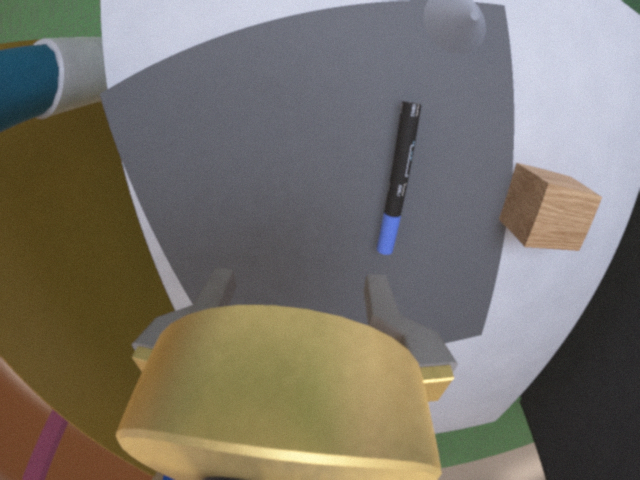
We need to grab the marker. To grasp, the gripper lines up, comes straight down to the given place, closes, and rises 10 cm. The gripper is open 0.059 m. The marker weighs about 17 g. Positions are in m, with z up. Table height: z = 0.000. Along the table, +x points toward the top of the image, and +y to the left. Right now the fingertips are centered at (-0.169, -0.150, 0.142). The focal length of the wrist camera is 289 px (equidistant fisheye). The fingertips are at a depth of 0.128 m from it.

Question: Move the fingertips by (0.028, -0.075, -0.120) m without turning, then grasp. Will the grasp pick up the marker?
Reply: No
